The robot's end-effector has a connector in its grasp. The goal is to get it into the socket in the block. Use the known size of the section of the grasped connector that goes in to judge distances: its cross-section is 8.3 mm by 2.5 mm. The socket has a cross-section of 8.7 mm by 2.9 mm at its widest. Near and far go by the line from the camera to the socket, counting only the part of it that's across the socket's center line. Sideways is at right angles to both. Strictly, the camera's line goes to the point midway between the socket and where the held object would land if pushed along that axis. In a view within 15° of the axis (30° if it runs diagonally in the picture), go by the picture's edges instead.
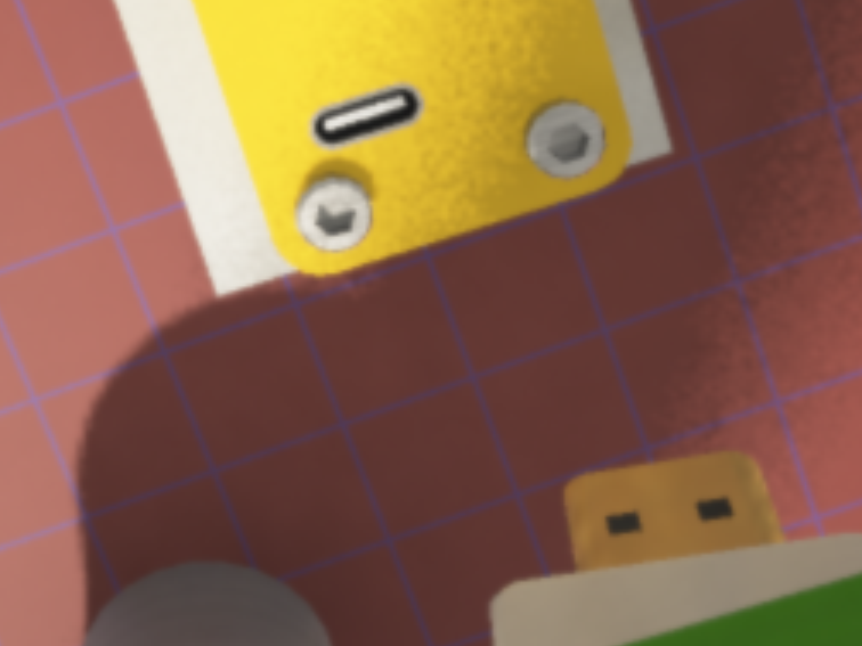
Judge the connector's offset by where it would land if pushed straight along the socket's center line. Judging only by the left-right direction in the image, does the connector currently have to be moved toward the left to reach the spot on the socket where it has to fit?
Yes

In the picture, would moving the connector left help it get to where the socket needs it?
Yes

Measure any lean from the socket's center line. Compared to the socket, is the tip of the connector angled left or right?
Right.

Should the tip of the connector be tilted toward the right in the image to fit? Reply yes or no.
no

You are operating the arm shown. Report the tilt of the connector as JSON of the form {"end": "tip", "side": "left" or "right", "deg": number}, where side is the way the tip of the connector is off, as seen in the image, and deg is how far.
{"end": "tip", "side": "right", "deg": 12}

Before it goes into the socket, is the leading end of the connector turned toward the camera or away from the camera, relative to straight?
toward

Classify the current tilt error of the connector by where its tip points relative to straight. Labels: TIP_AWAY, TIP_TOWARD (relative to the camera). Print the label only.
TIP_TOWARD

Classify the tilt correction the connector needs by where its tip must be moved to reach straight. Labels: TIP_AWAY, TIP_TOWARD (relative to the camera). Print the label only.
TIP_AWAY
